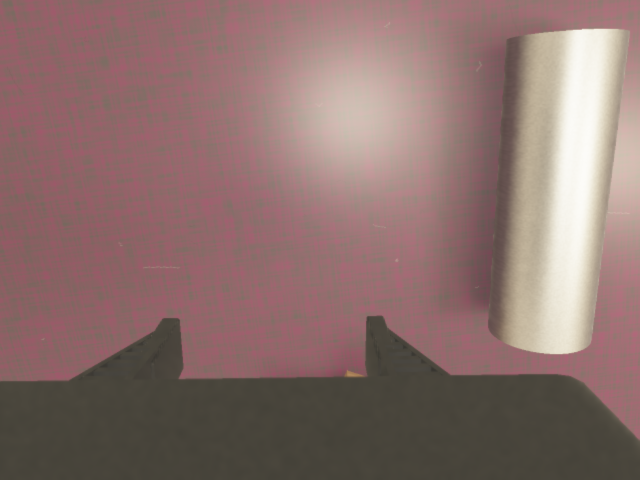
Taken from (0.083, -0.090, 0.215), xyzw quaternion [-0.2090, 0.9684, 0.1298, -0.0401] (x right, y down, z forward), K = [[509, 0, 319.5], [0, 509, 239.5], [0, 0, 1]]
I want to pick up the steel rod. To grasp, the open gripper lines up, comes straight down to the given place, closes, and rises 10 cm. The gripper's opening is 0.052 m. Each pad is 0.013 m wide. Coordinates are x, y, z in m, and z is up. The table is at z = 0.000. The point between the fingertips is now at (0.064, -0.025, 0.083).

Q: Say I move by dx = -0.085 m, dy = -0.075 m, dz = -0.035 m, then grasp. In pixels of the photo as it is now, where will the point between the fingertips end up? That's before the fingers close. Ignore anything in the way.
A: (600, 203)

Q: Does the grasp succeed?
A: No.
